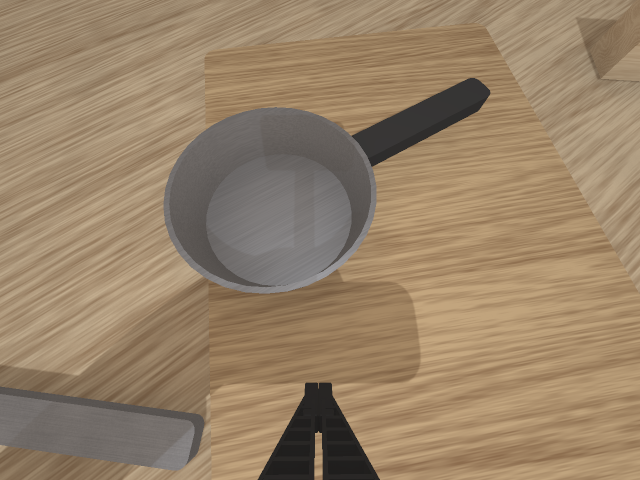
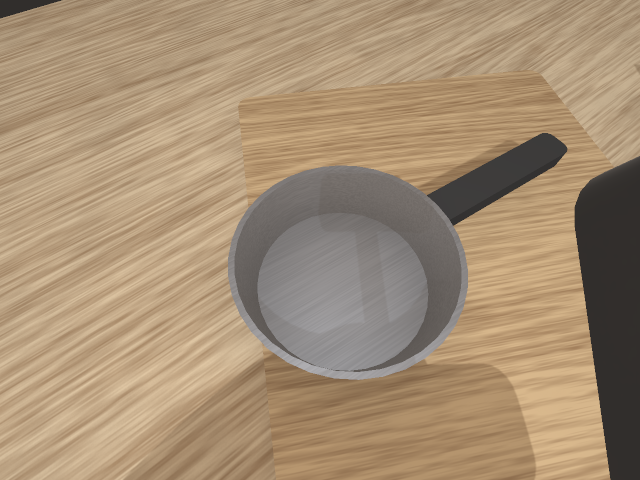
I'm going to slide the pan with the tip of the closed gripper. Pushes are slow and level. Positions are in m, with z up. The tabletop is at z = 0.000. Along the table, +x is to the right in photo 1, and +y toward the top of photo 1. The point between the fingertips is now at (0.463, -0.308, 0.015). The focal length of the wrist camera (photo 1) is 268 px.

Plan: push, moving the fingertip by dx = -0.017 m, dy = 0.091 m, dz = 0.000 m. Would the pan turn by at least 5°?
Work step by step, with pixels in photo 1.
The push goes from (318, 390) to (294, 240).
In photo 1, it goes mostly up.
The center of mass is at (289, 201).
The push's line passes through the center of mass.
Pushing up, through the center of mass, slides it with almost no turn.
Answer: No.

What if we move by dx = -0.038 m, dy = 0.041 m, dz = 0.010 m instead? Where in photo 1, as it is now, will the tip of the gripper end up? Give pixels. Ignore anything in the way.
(254, 313)
